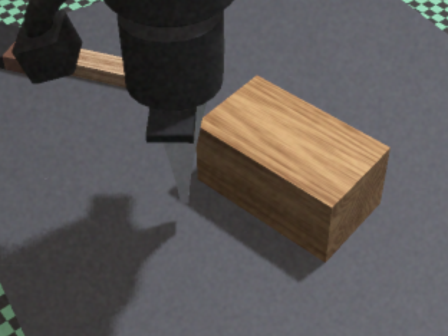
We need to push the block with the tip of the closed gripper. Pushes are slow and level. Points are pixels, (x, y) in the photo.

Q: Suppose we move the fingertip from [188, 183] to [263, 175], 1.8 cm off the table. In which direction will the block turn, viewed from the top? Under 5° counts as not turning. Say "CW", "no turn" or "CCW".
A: CW
